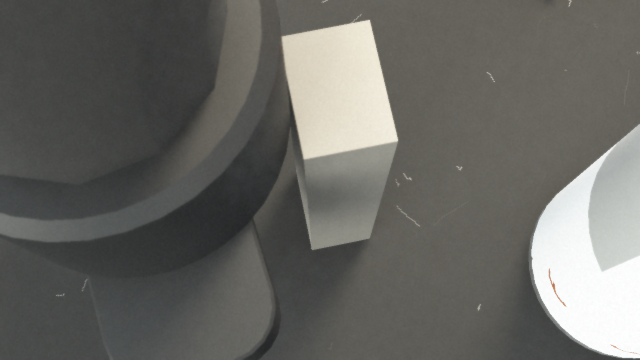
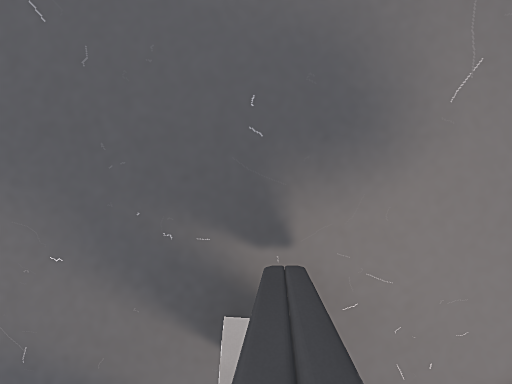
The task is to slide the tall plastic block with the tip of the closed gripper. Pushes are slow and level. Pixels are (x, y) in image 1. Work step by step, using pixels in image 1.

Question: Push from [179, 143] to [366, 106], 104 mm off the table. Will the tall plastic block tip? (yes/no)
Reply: Center of mass: [334, 160]
The push is 104 mm up, and the edge of the base is 11 mm past the center of mass.
Tipping takes table friction over about 0.1, and most tables have more.
Answer: yes
